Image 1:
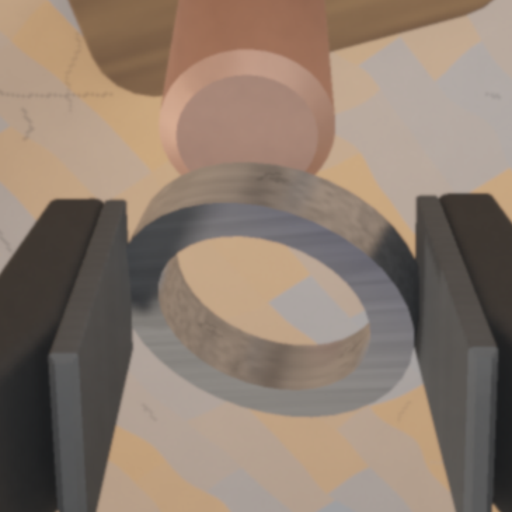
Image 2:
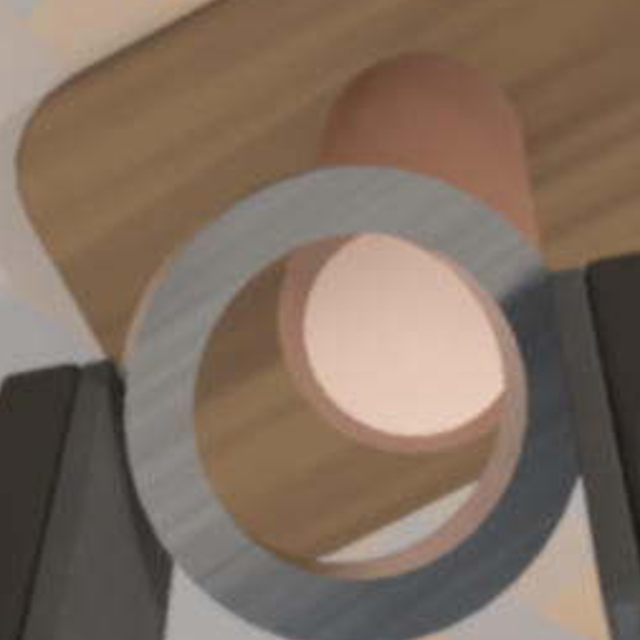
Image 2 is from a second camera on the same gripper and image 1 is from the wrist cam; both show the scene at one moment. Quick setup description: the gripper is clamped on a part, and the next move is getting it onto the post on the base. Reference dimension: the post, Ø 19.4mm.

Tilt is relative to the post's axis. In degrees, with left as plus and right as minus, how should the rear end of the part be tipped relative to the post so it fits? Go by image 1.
-14°
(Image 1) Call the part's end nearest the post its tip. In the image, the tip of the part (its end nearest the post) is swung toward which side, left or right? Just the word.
right
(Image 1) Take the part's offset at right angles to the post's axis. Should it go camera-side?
Yes.
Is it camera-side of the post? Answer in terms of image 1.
No.
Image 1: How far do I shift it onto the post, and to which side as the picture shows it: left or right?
3.4 mm to the left
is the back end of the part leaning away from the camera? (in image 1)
yes
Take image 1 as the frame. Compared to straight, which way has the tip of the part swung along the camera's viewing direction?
Toward the camera
